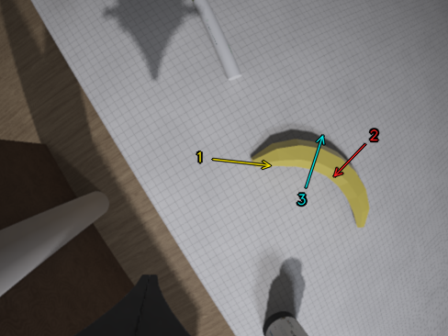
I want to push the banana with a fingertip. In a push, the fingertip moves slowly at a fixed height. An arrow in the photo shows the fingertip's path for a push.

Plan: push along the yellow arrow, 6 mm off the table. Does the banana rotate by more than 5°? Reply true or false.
false
